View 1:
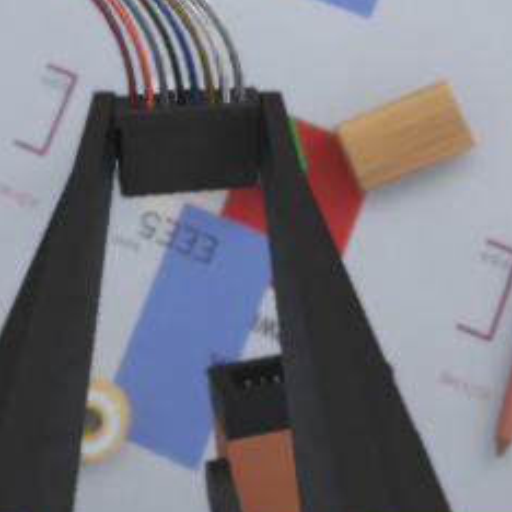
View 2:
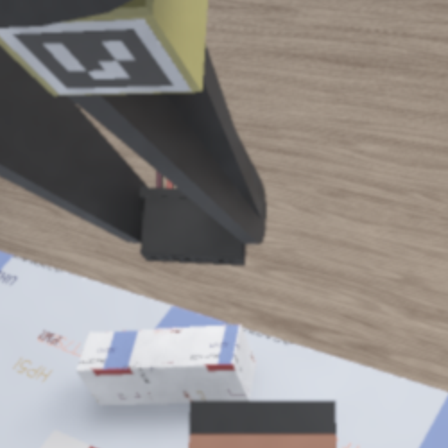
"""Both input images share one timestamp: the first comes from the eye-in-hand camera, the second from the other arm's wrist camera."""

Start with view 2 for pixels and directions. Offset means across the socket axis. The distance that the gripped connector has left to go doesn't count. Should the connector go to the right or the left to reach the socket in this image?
The right
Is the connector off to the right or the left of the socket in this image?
The left
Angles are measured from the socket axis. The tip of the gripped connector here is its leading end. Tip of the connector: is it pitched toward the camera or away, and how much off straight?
Away, 16°
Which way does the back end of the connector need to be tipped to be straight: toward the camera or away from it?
The back end needs to be tipped away from the camera.
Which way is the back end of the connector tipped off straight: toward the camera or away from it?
The back end is tipped toward the camera.
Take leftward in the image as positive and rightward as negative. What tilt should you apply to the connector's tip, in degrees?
-3°
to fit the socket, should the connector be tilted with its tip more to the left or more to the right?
right
